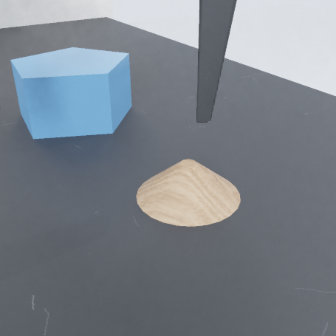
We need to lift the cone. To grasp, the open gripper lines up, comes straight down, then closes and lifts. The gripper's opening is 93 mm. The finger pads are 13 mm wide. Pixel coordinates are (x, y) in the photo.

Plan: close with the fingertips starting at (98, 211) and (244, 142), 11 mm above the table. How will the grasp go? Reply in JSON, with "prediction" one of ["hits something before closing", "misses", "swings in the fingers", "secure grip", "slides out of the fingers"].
{"prediction": "slides out of the fingers"}
